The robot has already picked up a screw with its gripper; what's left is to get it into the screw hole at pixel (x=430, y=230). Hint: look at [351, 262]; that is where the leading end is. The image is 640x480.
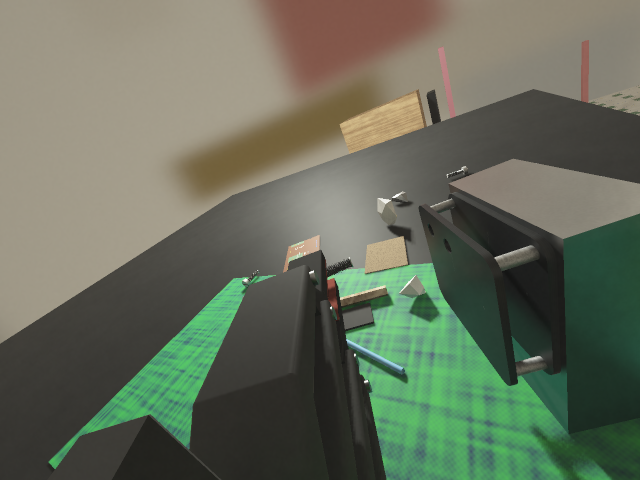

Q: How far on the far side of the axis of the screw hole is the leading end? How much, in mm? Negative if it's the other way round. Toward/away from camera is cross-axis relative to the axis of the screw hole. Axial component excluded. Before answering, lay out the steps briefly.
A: Leading end at [351, 262], screw hole at [430, 230]
Gap along the axis ≈ 43.6 mm
Pushed straight in, it lands at [437, 231]
Its miss has a component of 5.3 px to the near side
Scale that way ≈ 0.53 px/mm
Offset = 5.3 / 0.53 = 10.0 mm
Answer: -10.0

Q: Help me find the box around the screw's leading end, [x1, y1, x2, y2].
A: [349, 256, 353, 267]

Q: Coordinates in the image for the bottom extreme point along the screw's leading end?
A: [353, 267]

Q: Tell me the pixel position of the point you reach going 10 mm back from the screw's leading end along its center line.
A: [333, 269]

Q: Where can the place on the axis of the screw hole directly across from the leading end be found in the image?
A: [351, 258]
